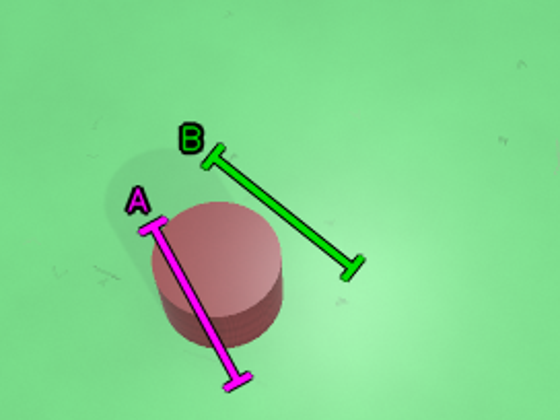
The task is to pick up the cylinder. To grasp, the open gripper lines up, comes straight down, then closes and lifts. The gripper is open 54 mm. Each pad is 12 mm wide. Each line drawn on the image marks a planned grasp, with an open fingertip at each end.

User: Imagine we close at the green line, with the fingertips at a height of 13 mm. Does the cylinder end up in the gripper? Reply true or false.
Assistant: false
